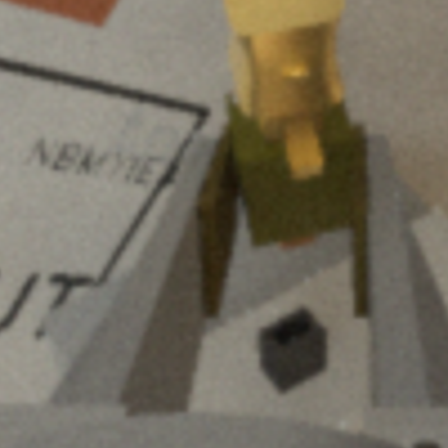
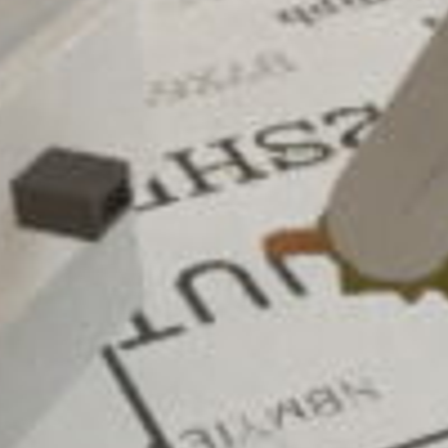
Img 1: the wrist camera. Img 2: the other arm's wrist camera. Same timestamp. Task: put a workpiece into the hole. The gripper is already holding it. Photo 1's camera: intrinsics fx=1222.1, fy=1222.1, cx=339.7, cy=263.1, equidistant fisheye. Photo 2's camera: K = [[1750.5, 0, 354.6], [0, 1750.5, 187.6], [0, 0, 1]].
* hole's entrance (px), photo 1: (291, 330)
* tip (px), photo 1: (297, 239)
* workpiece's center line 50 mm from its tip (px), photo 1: (285, 67)
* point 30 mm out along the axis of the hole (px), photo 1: (284, 221)
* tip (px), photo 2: (271, 243)
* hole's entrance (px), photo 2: (115, 202)
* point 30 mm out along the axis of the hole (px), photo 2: (321, 243)
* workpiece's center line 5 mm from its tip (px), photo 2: (307, 241)
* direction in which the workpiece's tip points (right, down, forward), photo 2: [-0.94, 0.06, 0.35]
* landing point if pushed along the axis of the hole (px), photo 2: (107, 210)
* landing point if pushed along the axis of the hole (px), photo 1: (301, 324)
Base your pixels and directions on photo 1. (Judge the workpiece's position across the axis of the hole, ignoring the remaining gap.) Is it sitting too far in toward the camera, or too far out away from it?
Too far out away from it
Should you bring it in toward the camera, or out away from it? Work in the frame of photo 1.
In toward the camera
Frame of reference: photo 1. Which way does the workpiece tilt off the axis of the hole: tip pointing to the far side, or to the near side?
far side
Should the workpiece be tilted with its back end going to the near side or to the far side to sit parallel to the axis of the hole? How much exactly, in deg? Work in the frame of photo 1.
far side, 13°
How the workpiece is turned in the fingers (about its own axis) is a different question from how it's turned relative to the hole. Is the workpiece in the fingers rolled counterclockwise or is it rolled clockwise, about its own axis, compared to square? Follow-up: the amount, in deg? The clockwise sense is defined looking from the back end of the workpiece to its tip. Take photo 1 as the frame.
Hard to tell from this view: somewhere between 7° counterclockwise and 38° counterclockwise. I'd look again from closer, or from another side.
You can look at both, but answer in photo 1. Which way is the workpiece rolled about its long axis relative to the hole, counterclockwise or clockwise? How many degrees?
Unclear from this view: somewhere between 34° clockwise and 2° clockwise. A closer look or another angle would help.
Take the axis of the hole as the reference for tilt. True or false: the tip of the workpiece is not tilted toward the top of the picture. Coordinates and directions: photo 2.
True
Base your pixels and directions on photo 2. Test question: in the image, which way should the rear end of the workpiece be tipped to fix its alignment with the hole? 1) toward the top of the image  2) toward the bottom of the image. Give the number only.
2
